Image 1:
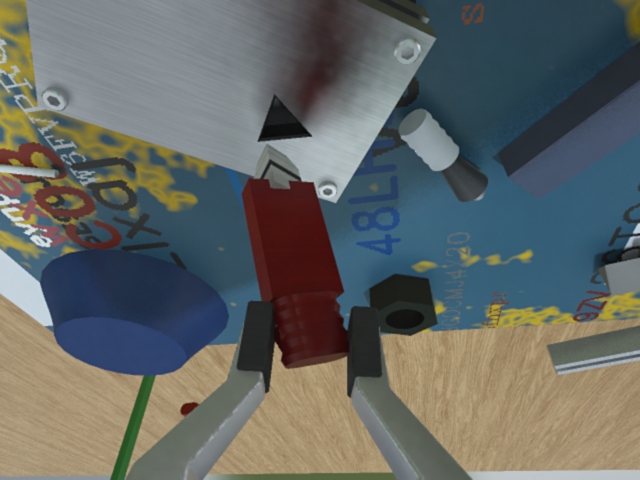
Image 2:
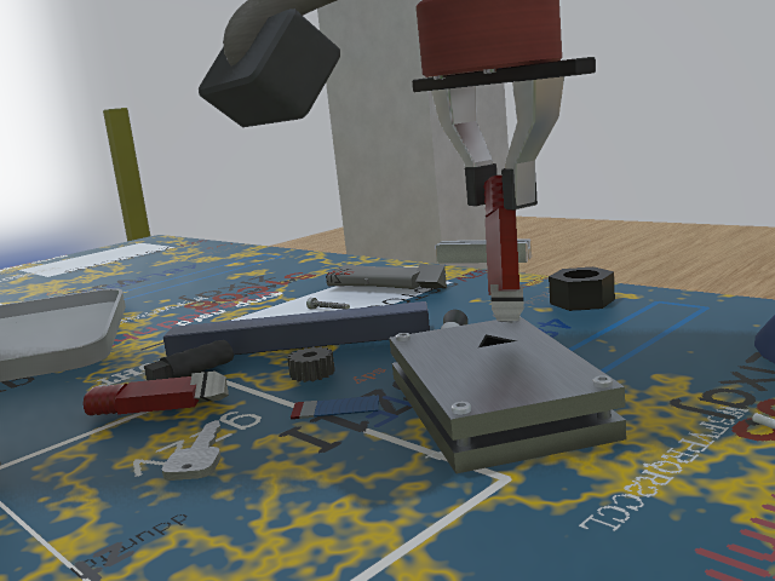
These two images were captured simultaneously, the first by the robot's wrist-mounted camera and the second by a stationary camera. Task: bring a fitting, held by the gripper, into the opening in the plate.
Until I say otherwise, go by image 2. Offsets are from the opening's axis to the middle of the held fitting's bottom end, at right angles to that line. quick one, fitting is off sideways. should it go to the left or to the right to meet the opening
to the left

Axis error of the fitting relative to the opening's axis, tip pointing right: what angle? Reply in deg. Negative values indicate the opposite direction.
-1

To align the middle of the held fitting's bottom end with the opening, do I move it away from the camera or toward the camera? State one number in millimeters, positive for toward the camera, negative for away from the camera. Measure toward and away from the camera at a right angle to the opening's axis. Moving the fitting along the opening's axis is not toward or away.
0.8

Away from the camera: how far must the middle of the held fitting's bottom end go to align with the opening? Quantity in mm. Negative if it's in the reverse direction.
-0.8

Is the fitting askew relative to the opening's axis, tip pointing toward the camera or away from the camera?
toward

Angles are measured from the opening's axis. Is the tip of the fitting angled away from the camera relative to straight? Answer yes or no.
no

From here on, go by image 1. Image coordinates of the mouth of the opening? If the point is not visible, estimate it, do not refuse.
(281, 125)

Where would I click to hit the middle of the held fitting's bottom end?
(270, 153)

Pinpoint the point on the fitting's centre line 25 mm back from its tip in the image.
(286, 224)

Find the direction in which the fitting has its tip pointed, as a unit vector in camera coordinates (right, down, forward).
[-0.24, -0.88, 0.42]

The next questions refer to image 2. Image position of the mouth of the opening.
(493, 340)

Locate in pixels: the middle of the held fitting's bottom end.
(505, 321)

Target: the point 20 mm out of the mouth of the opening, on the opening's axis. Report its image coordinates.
(490, 296)

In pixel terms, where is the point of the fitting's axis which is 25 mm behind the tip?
(502, 264)

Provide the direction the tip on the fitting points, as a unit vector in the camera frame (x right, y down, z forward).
[0.03, 0.99, -0.14]

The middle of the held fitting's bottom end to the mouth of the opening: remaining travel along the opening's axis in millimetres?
8.4 mm

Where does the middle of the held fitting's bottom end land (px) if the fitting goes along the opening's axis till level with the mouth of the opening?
(506, 339)

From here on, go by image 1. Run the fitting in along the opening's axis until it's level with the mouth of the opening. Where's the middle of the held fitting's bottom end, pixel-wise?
(272, 137)

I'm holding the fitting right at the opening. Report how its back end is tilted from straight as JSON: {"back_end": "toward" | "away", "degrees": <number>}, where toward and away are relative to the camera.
{"back_end": "away", "degrees": 12}

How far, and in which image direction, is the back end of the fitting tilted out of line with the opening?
18° to the right

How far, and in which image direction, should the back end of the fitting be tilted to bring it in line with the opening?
18° to the left
